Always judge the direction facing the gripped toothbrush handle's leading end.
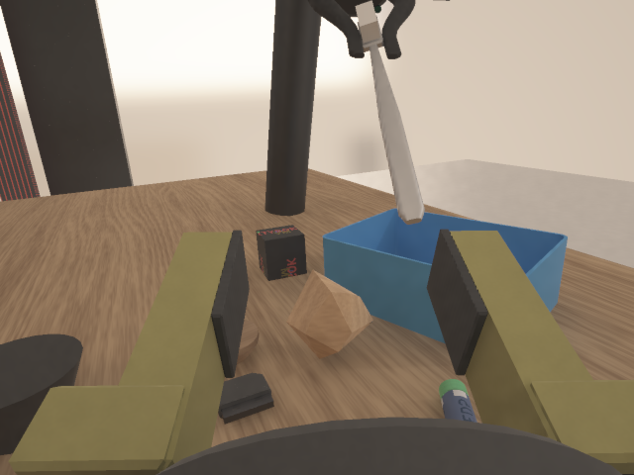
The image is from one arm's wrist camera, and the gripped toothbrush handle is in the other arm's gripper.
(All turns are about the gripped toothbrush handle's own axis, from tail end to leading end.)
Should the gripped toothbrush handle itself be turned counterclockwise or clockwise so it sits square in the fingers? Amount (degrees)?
clockwise, 20.8°
